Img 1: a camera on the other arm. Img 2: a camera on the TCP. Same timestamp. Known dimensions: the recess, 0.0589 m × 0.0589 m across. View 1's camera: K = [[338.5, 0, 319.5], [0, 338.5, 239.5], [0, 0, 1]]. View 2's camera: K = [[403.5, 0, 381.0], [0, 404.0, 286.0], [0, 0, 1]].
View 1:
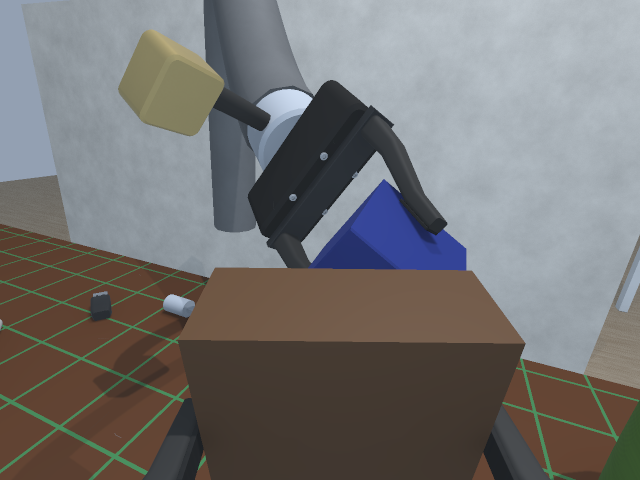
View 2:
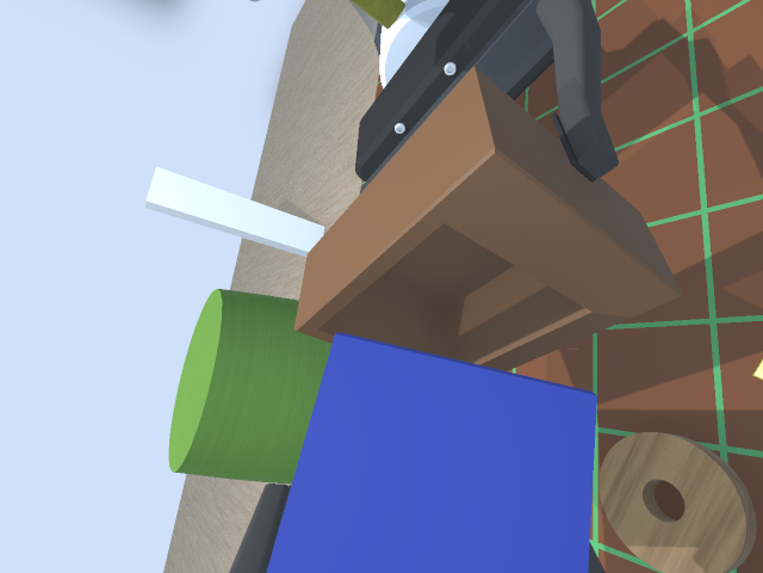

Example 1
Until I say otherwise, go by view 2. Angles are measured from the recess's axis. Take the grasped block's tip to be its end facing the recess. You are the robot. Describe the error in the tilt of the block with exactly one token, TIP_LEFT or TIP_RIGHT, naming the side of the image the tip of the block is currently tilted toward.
TIP_RIGHT

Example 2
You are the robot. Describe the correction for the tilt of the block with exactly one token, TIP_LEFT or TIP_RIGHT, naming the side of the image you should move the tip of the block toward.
TIP_LEFT

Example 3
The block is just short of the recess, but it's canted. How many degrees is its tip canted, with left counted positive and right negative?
-14.9°

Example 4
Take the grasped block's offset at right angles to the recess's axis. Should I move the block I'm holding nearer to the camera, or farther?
I should move it nearer.

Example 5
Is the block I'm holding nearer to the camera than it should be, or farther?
It's farther than it should be.

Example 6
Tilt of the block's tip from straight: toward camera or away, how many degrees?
Toward, 14.3°

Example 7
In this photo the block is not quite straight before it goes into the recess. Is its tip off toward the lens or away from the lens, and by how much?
Toward the lens, 14.3°

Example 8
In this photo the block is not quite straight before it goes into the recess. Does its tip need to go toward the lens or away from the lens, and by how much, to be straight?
Away from the lens, 14.3°

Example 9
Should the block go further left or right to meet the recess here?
right
